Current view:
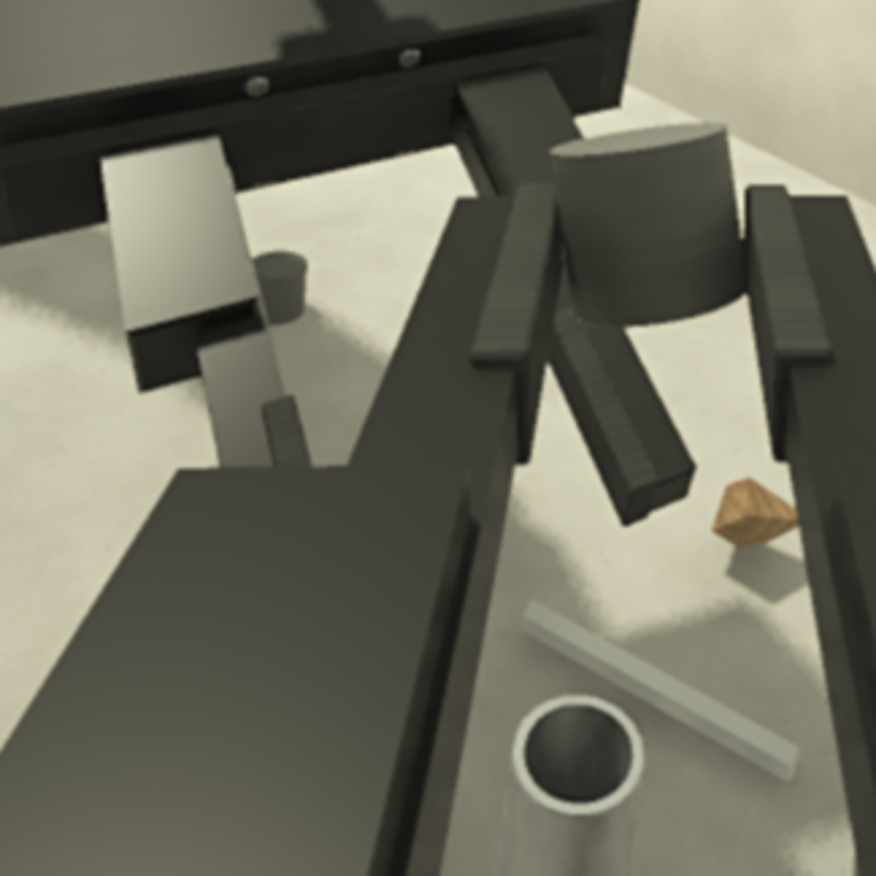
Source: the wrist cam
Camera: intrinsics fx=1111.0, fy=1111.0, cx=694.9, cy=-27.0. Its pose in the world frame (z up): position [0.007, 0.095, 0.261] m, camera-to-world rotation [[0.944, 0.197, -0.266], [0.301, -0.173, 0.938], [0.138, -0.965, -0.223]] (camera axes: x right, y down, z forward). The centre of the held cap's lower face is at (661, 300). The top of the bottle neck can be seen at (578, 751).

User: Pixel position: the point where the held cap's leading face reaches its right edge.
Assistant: (749, 287)
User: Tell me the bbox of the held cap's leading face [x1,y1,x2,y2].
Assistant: [572, 274, 748, 328]
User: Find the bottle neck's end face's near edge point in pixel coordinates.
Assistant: (569, 816)
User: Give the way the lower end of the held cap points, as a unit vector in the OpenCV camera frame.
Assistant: [0.14, 0.99, -0.02]
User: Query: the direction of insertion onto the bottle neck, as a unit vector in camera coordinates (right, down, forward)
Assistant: [-0.14, 0.97, 0.22]
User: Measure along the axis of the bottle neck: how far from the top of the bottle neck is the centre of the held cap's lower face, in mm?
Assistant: 70 mm
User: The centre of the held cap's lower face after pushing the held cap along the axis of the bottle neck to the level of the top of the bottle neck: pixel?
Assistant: (597, 737)
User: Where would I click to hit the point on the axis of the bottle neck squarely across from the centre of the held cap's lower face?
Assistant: (641, 307)
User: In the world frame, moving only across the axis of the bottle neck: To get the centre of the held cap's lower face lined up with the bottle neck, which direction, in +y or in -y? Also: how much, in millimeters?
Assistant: 3 mm -y
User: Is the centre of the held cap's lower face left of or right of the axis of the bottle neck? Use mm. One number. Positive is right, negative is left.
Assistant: 2
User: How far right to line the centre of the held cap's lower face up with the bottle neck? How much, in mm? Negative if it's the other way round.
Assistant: -2
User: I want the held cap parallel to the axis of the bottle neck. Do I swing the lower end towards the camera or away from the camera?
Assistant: away
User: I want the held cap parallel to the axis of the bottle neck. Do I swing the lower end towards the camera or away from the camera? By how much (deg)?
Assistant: 14° away
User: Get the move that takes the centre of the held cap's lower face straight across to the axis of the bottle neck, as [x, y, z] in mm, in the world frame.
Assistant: [-1.6, -3.2, 0.0]
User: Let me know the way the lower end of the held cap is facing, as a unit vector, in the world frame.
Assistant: [0.33, -0.15, -0.93]
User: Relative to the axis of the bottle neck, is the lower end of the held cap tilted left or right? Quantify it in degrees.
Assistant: 16° right
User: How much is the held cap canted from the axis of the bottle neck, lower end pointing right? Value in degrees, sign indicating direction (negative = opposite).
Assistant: 16
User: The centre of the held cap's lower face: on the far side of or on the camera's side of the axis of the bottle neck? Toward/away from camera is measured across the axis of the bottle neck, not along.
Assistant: far side
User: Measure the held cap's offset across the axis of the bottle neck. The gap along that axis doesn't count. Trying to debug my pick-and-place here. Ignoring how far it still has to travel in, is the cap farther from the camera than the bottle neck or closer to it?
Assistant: Farther
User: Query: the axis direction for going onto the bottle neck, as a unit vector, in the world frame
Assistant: [0.00, 0.00, -1.00]
